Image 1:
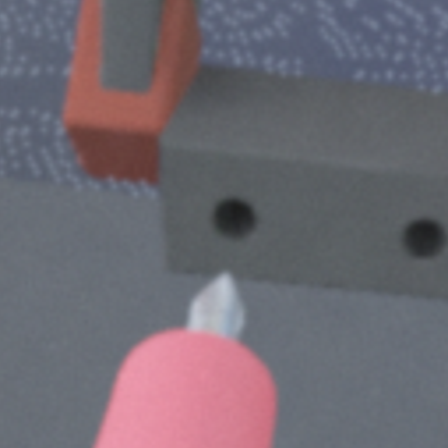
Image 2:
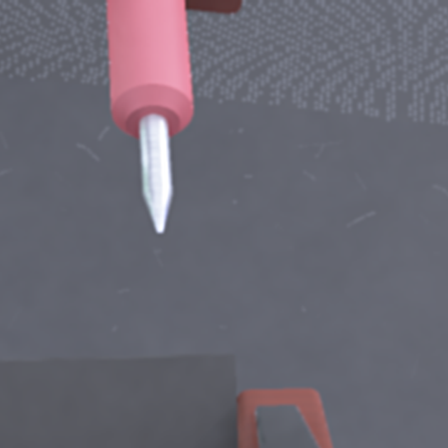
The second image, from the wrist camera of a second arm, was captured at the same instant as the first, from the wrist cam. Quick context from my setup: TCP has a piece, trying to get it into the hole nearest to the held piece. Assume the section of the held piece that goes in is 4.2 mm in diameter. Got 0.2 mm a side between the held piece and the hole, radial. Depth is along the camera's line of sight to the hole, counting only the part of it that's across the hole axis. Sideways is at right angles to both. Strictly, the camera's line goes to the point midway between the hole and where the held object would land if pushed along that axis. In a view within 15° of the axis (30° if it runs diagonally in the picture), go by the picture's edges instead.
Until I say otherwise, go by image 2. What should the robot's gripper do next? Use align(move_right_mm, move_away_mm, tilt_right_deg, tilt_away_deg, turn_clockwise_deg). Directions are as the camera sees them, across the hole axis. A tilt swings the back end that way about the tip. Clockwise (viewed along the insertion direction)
align(2.5, 3.0, 3, -3, 0)
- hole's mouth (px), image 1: (235, 220)
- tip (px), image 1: (226, 276)
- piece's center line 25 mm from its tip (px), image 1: (190, 430)
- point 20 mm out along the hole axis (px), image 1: (200, 307)
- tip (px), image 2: (159, 233)
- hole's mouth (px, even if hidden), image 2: (178, 369)
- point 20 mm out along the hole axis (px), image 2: (177, 239)
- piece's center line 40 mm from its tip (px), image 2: (146, 8)
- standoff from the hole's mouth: 20 mm
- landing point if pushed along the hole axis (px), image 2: (160, 363)
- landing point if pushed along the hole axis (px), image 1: (258, 193)
